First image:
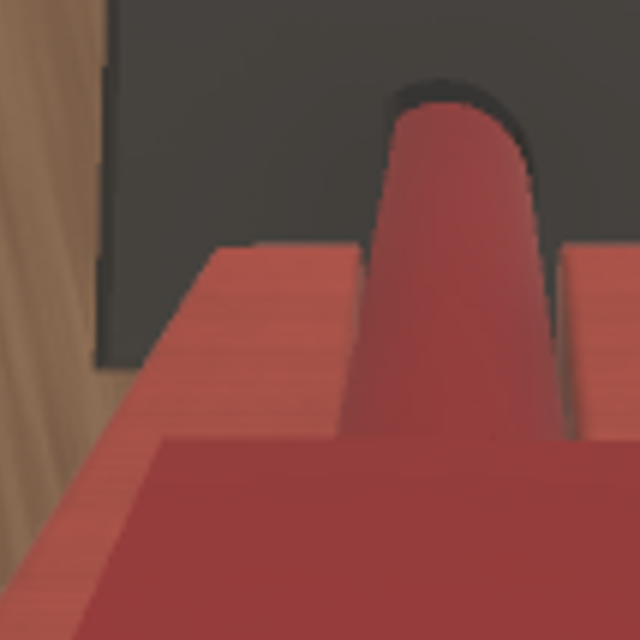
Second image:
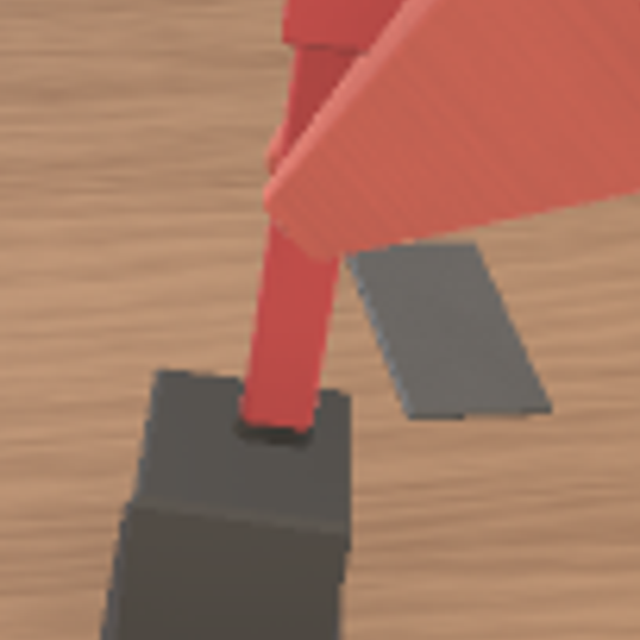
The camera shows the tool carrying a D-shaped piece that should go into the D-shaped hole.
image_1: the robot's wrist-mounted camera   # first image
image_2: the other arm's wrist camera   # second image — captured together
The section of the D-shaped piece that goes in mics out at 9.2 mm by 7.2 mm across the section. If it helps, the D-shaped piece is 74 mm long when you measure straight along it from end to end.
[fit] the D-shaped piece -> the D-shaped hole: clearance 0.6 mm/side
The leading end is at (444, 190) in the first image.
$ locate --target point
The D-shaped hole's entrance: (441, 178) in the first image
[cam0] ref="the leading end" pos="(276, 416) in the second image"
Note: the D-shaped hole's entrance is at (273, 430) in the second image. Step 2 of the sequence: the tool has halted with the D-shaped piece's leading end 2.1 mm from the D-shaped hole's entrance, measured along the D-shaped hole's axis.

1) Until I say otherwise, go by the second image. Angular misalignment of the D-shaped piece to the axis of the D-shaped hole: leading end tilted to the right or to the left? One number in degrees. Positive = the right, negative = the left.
0.0
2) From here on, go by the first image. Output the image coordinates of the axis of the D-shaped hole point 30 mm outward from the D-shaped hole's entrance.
(432, 370)
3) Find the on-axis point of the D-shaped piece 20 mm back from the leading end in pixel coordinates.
(438, 308)
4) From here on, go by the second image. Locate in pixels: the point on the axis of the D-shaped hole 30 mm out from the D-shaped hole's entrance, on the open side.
(307, 219)
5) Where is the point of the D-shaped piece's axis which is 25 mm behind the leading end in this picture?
(305, 241)
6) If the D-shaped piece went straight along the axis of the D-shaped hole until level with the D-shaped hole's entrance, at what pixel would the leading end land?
(274, 429)
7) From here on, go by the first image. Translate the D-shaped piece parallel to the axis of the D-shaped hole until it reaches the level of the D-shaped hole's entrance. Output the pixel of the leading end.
(445, 181)
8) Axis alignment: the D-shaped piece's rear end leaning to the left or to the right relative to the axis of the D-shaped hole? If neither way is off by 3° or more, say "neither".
neither
